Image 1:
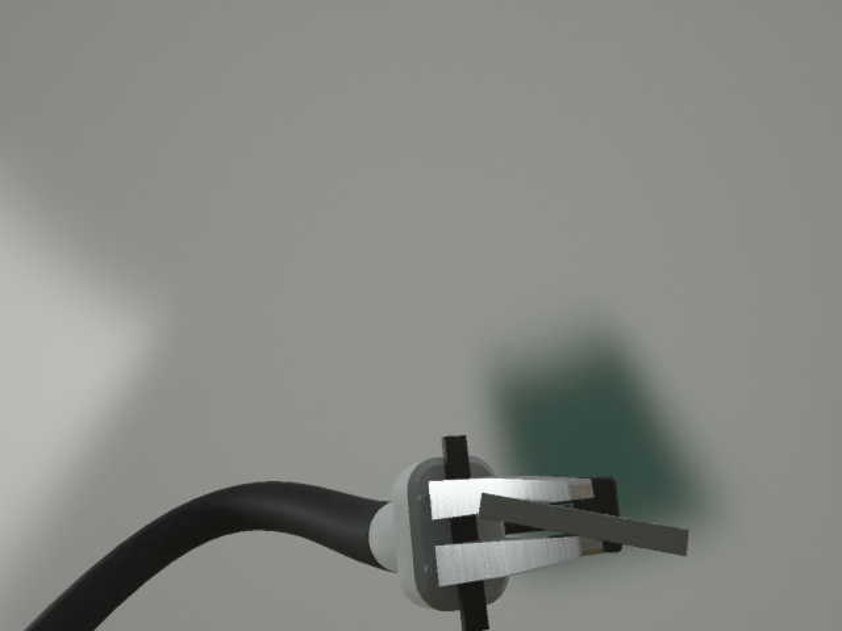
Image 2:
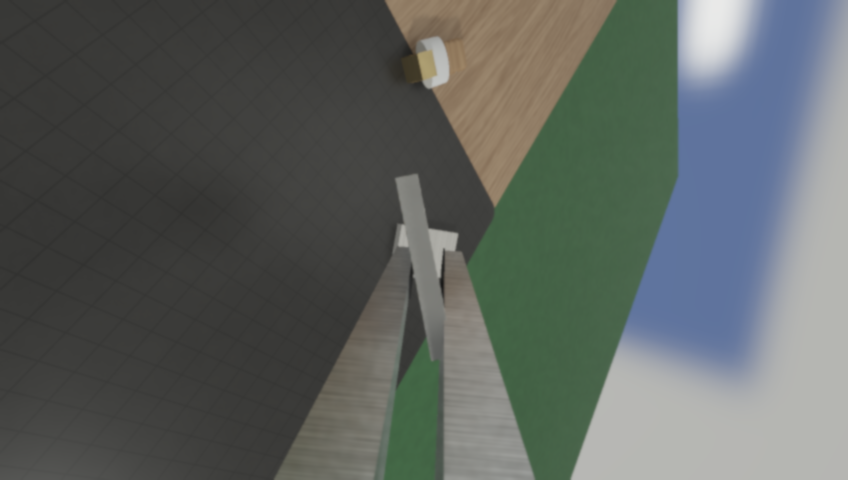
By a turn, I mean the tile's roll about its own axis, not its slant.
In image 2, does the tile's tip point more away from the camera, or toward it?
Away

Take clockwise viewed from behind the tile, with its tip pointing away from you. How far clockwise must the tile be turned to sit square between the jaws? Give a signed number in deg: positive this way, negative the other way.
16
